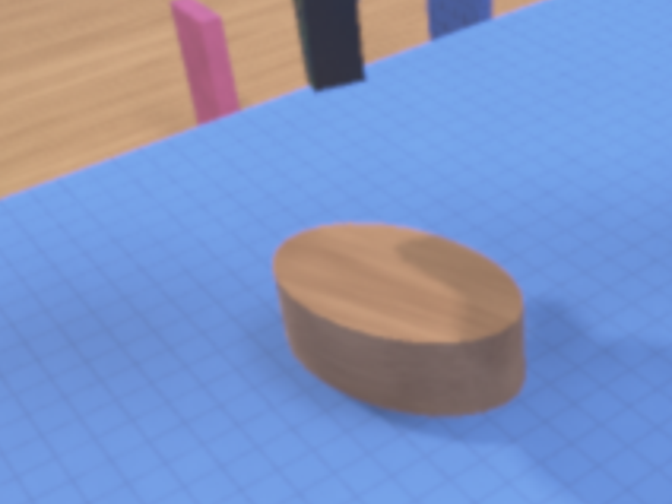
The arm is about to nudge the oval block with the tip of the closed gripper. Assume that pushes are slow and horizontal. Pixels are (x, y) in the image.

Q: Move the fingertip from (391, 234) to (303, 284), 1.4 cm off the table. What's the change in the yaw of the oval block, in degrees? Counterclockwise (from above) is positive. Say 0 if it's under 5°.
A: 23
